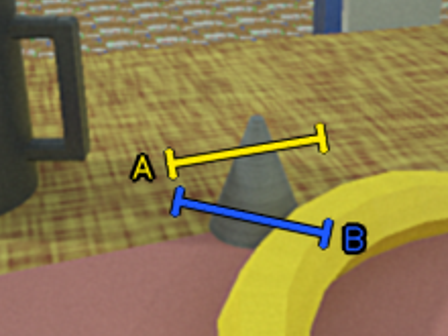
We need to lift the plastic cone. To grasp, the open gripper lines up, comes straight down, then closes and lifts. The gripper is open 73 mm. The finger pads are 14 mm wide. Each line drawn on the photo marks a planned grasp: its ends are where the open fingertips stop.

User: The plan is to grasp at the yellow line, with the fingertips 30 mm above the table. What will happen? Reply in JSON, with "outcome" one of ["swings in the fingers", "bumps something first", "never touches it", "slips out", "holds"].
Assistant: {"outcome": "slips out"}
